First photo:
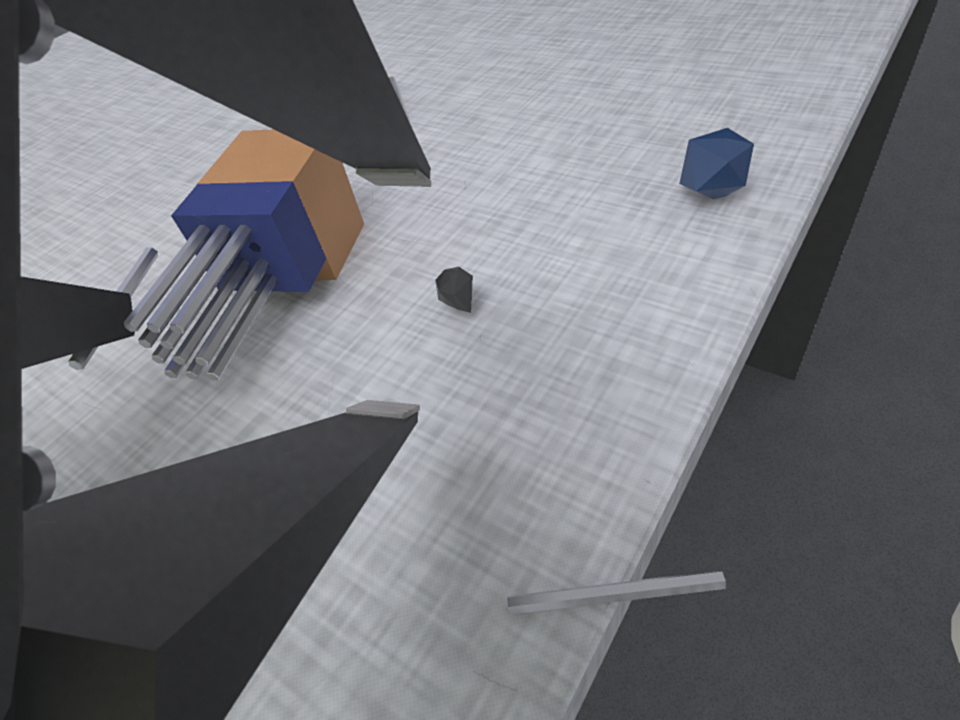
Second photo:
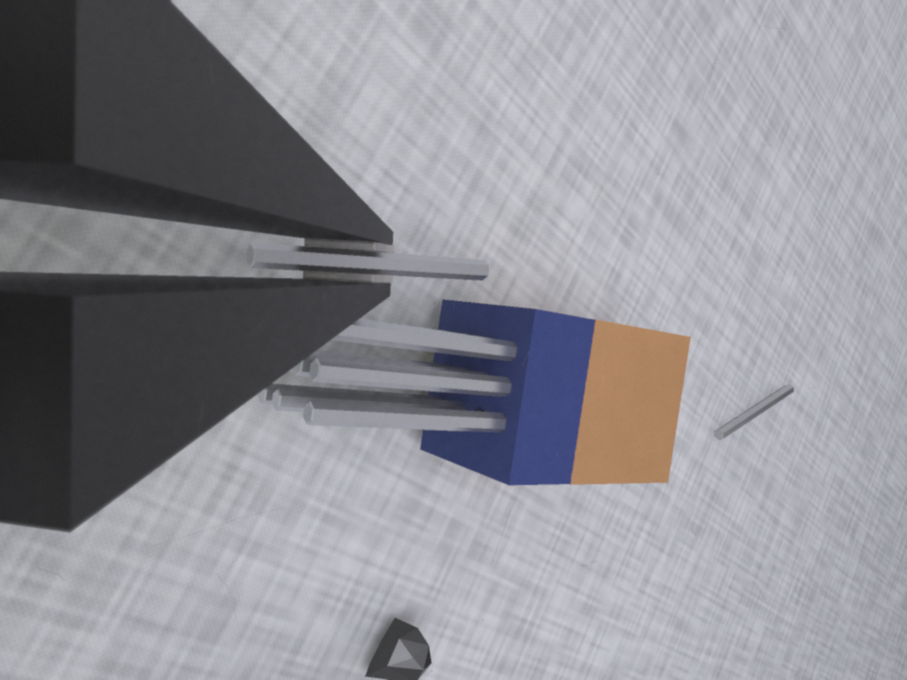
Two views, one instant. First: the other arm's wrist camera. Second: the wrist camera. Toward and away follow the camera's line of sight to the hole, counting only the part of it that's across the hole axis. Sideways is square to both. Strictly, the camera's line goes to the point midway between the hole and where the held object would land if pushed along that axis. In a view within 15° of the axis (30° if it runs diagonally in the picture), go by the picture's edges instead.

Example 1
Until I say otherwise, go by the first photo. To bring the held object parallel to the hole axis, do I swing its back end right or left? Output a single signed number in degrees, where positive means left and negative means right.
4
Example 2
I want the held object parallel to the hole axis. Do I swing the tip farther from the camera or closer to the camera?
Closer
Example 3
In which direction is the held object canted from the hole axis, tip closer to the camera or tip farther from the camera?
Farther
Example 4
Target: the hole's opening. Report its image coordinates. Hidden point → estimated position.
(254, 247)
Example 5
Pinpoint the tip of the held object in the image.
(152, 251)
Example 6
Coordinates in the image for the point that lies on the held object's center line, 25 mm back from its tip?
(125, 291)
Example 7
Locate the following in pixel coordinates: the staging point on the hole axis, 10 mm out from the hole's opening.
(244, 262)
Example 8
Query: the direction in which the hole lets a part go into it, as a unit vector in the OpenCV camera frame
[0.19, -0.76, 0.63]
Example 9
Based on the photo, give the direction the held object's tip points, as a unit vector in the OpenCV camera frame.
[0.08, -0.76, 0.65]
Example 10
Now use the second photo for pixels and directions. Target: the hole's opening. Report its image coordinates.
(478, 416)
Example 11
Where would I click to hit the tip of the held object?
(484, 270)
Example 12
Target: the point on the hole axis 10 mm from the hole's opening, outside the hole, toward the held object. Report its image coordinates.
(450, 414)
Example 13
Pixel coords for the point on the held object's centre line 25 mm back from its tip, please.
(405, 265)
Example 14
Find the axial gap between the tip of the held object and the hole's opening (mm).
11.7
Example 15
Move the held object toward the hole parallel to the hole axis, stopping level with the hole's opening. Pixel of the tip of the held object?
(516, 277)
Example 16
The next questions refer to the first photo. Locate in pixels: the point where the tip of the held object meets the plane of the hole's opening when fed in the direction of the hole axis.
(166, 234)
